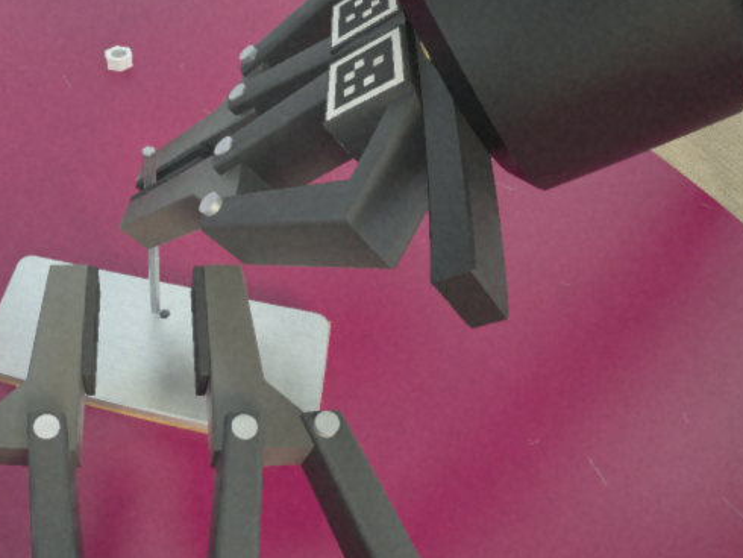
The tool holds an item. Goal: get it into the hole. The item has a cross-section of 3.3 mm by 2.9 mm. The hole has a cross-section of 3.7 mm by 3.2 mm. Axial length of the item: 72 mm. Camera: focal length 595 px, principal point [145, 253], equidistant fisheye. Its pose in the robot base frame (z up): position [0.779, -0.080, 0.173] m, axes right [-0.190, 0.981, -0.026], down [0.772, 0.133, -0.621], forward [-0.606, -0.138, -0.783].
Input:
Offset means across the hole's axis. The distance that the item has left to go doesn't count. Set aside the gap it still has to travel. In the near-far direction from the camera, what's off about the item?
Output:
It's too far from the camera.
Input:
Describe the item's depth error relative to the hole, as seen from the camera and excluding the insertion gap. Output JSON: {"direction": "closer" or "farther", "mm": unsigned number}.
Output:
{"direction": "farther", "mm": 1}
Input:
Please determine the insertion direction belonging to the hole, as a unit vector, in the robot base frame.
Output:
[-0.07, 0.01, -1.00]
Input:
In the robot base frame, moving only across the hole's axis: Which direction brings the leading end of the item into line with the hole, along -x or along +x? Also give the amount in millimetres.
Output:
1 mm +x
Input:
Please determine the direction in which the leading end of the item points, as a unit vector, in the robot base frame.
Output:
[-0.03, 0.00, -1.00]
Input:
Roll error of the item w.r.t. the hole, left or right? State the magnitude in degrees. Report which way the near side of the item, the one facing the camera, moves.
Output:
Hard to tell from this view: probably between 17° left and 23° right. A closer look or another angle would help.
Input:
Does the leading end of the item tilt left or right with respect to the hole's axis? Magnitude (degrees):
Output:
1° left
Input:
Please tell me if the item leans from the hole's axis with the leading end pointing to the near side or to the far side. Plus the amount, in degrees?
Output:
2° to the near side
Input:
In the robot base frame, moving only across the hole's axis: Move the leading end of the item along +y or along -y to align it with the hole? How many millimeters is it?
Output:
3 mm +y
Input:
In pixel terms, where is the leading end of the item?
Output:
[155, 310]
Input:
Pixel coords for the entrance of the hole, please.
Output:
[164, 313]
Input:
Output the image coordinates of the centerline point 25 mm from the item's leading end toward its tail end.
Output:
[153, 266]
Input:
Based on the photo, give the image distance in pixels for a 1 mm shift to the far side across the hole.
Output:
2.7
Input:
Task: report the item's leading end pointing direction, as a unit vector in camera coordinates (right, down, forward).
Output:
[0.04, 0.59, 0.80]
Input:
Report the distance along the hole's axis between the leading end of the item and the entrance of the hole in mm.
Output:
0 mm
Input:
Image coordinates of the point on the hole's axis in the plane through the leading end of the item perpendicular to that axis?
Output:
[164, 313]
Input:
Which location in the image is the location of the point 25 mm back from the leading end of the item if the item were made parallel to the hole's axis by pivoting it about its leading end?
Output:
[152, 268]
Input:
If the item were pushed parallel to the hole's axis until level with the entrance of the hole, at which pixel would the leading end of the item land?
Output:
[155, 310]
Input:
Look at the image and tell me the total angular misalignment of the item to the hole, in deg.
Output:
2
